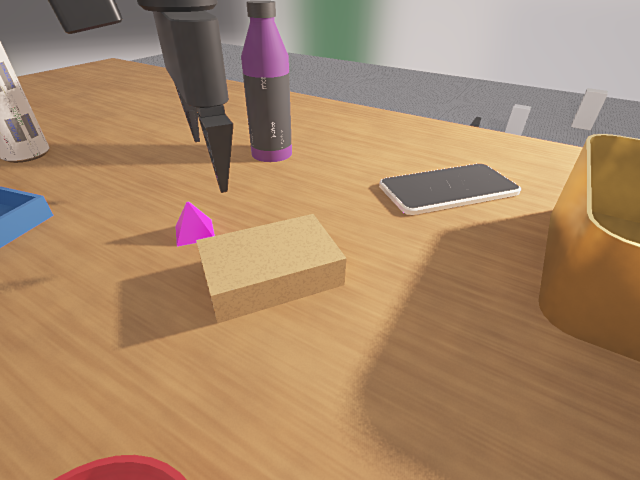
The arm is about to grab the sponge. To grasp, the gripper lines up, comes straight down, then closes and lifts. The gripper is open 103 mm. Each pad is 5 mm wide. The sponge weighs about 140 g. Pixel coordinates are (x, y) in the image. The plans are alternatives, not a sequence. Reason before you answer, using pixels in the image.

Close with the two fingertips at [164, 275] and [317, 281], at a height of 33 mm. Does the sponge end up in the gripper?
Way in: clear.
Between the pads: nothing. They close 5 mm short of it.
Answer: No

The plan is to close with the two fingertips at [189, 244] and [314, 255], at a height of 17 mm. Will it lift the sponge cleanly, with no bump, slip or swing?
Way in: a finger hits the sponge at [315, 243].
Answer: No.

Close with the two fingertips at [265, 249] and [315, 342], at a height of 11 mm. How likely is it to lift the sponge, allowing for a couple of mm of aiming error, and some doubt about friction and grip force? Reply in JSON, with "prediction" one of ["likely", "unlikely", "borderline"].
Way in: a finger hits the sponge at [260, 233].
Answer: {"prediction": "unlikely"}
